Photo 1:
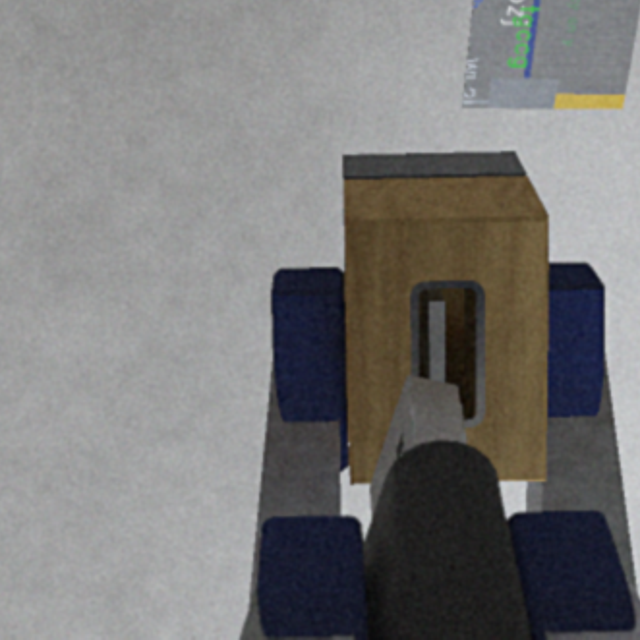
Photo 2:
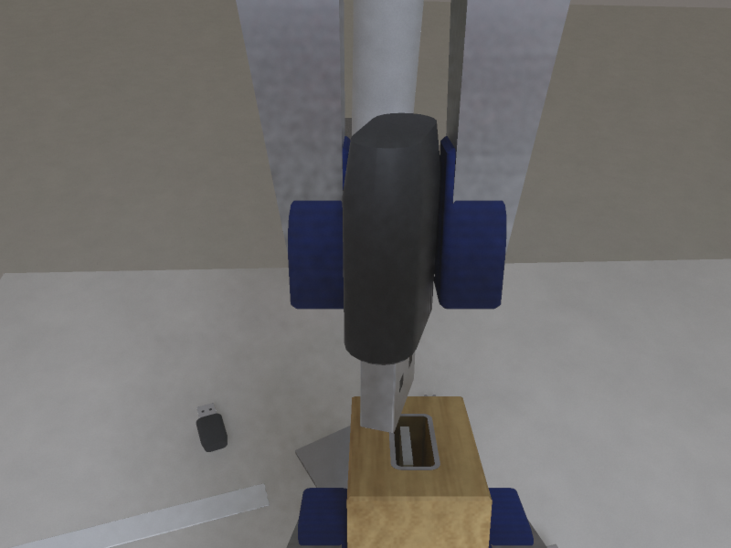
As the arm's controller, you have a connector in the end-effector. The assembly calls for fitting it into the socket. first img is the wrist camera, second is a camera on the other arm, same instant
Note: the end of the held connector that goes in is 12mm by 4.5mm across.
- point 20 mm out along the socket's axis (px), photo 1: (470, 462)
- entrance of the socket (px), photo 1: (447, 354)
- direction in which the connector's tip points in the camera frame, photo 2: [-0.01, 0.88, 0.47]
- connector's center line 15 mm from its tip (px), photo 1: (426, 559)
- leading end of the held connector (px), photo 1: (412, 437)

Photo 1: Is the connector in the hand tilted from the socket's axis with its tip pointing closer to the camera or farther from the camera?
closer

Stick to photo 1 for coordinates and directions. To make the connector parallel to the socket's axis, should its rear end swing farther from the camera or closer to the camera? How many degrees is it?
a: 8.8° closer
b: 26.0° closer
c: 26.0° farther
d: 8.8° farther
a
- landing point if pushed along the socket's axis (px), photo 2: (387, 455)

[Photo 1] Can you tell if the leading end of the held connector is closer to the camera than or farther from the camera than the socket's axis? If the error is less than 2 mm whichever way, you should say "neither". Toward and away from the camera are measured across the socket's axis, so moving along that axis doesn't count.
farther

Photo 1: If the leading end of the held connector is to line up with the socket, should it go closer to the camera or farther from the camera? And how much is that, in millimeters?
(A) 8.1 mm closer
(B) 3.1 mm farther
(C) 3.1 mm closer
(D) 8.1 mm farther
C
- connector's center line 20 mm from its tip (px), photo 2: (392, 270)

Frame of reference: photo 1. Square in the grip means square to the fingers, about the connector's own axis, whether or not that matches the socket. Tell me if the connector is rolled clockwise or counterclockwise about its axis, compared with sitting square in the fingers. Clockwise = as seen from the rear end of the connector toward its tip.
clockwise
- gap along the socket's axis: 8.4 mm
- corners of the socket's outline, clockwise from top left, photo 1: (418, 288), (476, 287), (476, 419), (419, 420)
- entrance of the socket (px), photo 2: (412, 439)

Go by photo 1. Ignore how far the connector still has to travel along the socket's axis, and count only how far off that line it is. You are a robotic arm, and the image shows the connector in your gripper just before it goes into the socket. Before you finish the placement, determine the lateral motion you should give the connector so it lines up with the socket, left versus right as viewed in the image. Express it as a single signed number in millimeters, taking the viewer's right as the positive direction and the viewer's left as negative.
+4.2 mm

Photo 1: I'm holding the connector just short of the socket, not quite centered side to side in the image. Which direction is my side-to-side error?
Leftward.
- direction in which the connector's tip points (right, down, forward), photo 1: [-0.01, -0.34, 0.94]

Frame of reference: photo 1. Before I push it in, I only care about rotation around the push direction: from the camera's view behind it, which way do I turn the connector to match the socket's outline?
Counterclockwise

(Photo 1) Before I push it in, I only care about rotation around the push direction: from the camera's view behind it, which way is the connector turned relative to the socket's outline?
Clockwise
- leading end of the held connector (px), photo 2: (388, 402)
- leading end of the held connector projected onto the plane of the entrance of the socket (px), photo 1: (407, 394)
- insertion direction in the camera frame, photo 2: [0.00, 0.95, 0.32]
